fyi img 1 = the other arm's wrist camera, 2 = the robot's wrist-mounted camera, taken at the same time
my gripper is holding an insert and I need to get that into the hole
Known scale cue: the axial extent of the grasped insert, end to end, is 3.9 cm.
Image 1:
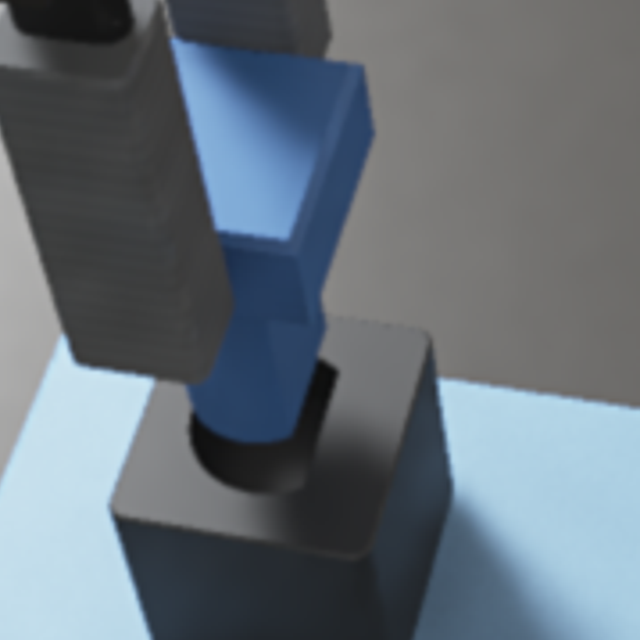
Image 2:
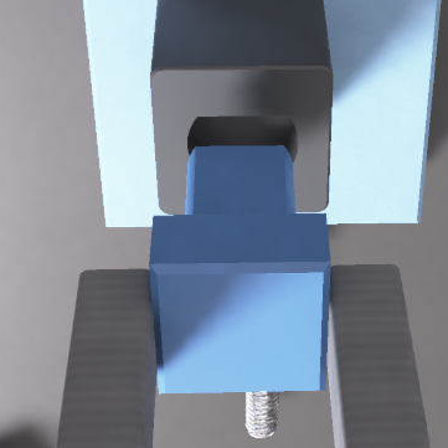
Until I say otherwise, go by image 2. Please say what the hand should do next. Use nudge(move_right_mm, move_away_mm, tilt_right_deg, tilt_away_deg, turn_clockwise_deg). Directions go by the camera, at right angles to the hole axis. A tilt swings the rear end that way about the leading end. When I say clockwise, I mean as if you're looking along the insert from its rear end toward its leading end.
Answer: nudge(0.5, 0.2, 0, 0, 0)
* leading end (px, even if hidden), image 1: (266, 378)
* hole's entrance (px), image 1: (272, 420)
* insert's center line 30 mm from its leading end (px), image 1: (225, 195)
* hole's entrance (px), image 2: (243, 144)
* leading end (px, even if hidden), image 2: (240, 168)
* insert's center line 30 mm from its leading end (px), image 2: (241, 291)
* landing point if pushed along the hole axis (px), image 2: (240, 143)
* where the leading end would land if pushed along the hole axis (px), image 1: (275, 416)
